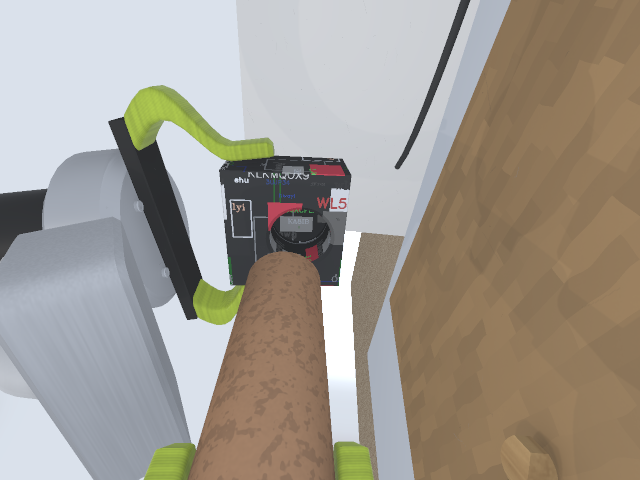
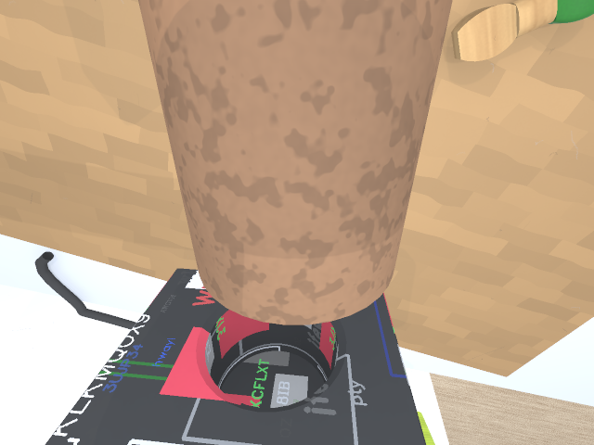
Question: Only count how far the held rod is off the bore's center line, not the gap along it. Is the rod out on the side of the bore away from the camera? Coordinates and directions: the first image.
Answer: Yes

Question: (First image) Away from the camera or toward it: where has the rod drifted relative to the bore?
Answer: Away from it

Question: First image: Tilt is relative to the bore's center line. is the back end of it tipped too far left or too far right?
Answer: left

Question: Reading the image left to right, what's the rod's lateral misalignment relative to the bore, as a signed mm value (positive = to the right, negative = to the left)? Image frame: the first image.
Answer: -6 mm

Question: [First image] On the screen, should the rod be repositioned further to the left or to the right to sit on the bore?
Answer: It should be repositioned further to the right.

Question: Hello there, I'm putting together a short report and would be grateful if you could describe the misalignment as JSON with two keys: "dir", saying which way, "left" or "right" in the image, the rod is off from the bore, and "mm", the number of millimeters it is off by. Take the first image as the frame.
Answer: {"dir": "left", "mm": 6}

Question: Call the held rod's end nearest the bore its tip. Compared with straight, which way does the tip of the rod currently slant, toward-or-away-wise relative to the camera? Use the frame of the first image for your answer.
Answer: Away from the camera
